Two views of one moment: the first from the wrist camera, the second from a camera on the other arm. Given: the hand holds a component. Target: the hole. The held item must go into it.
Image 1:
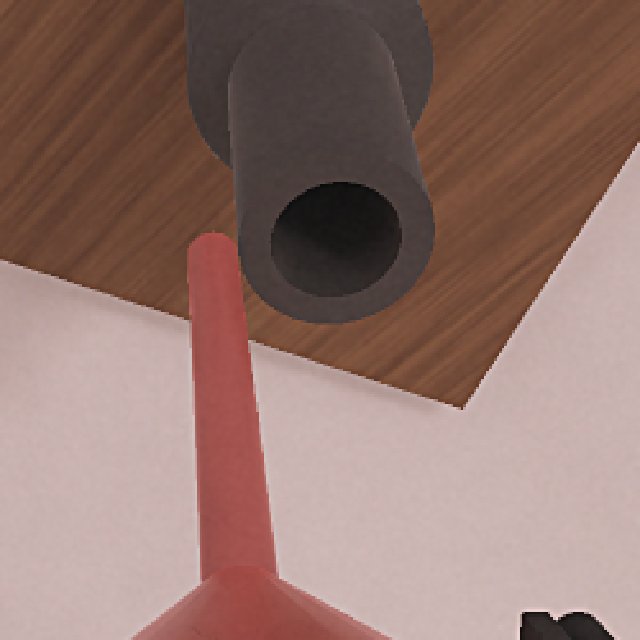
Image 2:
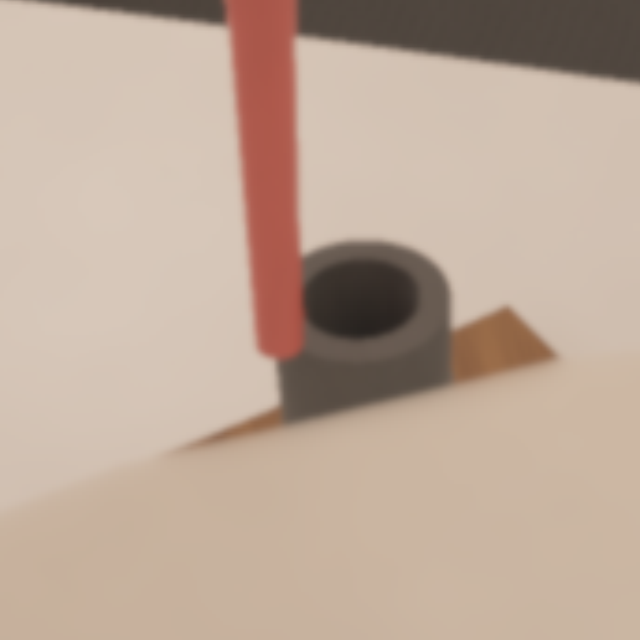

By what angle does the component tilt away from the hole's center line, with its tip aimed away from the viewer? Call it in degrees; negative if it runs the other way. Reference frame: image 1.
-2.2

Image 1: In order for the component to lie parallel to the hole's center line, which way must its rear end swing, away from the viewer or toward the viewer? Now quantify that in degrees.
Toward, 2.2 deg
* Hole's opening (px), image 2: (360, 298)

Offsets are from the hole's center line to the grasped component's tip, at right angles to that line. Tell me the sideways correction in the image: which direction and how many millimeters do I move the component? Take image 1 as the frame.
Right, 13 mm

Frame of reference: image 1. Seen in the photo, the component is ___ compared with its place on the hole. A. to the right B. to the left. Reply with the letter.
B

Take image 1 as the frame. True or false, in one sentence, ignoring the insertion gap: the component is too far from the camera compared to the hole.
False, it is not too far from the camera.

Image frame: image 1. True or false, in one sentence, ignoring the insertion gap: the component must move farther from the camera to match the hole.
True, it must move farther from the camera.
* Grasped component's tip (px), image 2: (278, 342)
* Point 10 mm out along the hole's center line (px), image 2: (355, 228)
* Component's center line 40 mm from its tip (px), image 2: (261, 17)
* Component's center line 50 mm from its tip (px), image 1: (242, 610)
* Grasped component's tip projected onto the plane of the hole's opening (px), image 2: (281, 362)
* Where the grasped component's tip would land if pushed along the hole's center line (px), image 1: (211, 239)

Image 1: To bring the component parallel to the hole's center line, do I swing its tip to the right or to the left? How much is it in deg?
Right, 1.0 deg

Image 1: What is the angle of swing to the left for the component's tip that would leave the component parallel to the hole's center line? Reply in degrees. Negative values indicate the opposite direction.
-1.0
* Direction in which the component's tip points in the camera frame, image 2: [0.05, 0.82, 0.57]
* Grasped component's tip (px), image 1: (212, 253)
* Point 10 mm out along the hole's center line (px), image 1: (344, 294)
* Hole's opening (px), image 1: (336, 241)
